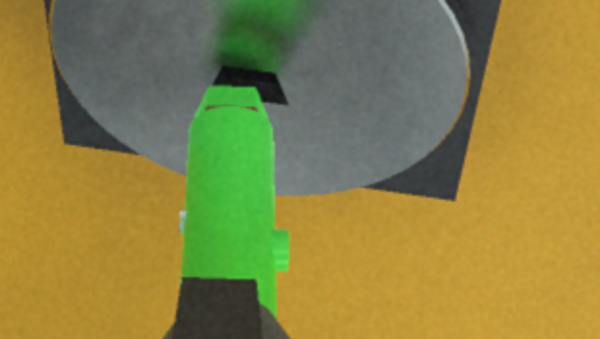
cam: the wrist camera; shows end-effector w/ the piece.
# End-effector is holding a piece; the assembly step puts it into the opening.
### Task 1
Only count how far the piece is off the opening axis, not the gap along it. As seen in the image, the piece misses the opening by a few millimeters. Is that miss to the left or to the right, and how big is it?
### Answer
To the left, 2 mm
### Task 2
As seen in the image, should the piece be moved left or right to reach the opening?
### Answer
Right
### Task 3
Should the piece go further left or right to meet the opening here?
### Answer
right
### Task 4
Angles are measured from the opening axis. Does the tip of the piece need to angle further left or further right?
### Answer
Further right
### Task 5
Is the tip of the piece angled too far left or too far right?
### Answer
Too far left
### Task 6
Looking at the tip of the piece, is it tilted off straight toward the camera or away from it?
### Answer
Away
